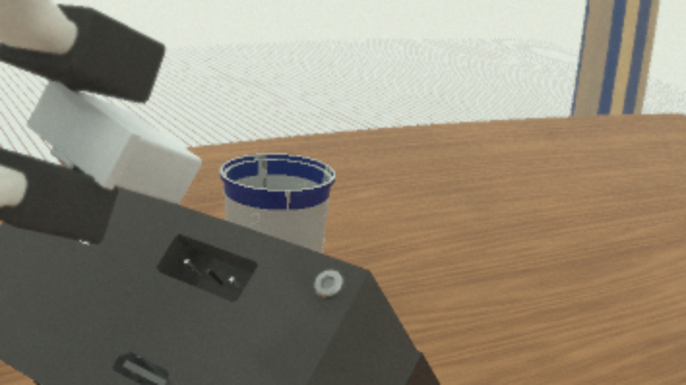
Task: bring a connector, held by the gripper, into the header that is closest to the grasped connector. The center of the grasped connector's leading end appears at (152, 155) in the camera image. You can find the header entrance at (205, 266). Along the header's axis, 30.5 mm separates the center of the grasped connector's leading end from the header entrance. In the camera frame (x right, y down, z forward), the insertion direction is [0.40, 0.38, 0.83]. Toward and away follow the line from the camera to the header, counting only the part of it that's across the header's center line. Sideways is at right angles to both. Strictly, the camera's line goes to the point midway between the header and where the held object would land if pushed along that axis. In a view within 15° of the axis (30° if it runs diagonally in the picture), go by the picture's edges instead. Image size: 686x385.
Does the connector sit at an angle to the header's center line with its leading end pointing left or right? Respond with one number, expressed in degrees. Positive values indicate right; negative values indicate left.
20

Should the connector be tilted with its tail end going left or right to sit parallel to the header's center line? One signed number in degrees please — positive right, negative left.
20

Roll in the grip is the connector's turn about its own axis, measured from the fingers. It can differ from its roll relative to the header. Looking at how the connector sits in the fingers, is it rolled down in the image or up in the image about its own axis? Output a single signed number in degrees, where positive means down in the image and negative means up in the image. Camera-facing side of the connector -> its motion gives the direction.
15

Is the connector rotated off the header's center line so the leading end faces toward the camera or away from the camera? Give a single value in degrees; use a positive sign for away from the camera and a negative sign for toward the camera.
8

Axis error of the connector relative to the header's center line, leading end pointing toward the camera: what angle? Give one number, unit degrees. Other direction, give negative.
-8

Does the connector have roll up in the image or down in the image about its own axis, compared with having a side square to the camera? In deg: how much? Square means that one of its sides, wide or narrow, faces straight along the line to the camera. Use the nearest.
Down, 12°

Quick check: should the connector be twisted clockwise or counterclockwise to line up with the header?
counterclockwise

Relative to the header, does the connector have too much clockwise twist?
Yes.

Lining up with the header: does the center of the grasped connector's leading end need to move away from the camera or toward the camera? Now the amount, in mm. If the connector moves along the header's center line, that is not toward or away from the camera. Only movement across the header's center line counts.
Toward, 0.5 mm

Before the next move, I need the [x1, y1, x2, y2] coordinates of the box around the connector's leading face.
[105, 109, 204, 206]

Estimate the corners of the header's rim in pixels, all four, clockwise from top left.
(177, 233), (259, 263), (235, 303), (154, 270)

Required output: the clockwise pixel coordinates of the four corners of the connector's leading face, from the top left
(128, 109), (204, 161), (179, 206), (105, 151)

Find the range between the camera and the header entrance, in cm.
16.6 cm

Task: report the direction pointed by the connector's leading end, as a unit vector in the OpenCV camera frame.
[0.55, 0.05, 0.84]

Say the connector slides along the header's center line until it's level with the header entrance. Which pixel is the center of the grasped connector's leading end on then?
(228, 243)
